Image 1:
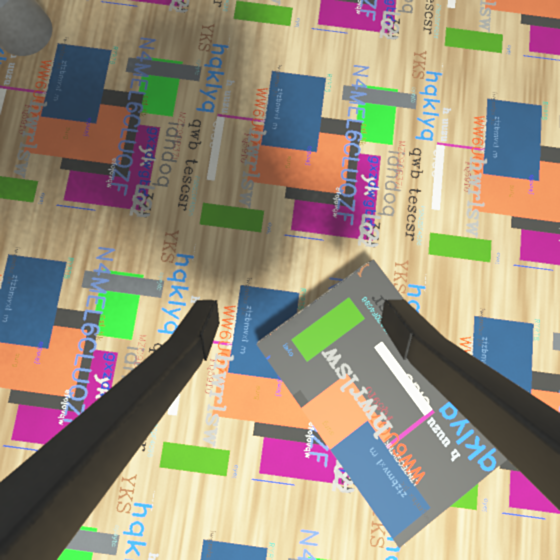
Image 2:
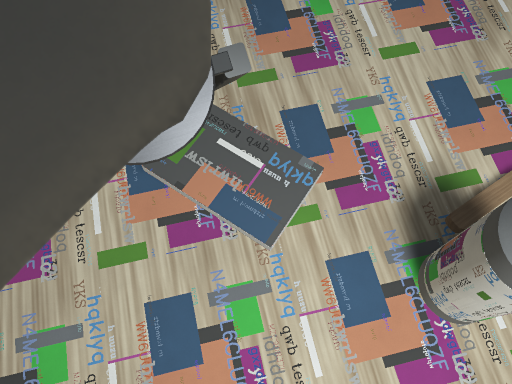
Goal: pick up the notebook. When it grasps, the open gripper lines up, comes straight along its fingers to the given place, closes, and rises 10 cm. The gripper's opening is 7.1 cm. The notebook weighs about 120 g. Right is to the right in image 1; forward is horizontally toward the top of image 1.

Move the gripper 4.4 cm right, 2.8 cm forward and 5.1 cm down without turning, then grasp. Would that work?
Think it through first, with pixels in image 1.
Open fingertips: (307, 266) and (418, 265)
Their height above the table: 1.0 cm
Way in: clear.
The fingers overlap it by 0.6 cm from their tips.
They meet a corner or a slope.
That's too steep for friction to hold.
Answer: No.
